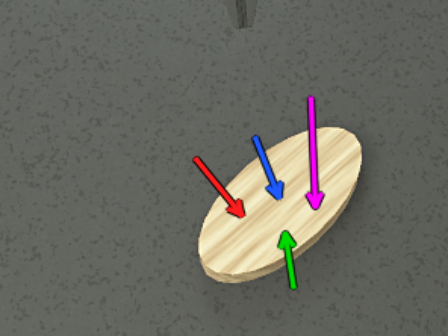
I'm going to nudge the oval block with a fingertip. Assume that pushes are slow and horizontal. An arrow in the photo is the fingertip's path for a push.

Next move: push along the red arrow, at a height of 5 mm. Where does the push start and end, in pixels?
From (196, 159) to (241, 214)

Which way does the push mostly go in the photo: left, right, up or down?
down

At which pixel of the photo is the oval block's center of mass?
(281, 203)

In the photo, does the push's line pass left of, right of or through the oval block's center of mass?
Left of it

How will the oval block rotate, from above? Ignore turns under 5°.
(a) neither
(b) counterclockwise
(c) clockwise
b
